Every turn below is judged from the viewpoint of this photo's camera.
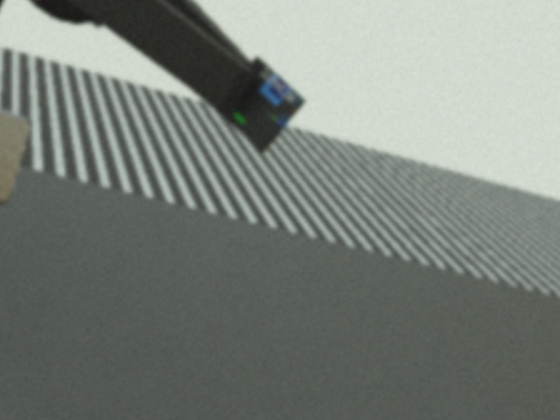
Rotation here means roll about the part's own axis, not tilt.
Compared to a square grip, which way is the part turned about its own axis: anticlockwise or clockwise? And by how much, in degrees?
clockwise, 8 degrees
